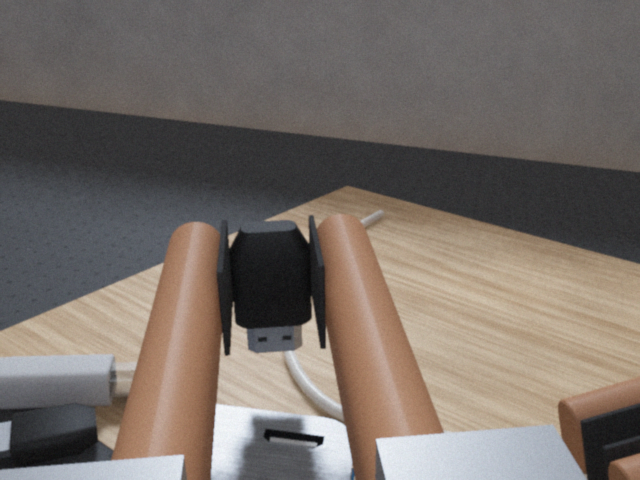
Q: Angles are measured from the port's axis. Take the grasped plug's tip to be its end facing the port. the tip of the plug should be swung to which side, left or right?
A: left
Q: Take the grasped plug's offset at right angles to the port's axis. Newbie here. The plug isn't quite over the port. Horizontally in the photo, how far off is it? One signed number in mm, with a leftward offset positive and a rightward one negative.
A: +5.1 mm
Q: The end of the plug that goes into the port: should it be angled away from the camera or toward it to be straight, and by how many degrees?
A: Toward the camera, 2°
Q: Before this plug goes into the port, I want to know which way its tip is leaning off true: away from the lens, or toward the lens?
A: Away from the lens
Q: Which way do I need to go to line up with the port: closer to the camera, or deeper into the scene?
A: Closer to the camera.
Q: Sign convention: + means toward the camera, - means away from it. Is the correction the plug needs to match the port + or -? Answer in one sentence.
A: The correction is +.
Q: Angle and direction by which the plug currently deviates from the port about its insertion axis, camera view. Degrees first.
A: 13° counterclockwise
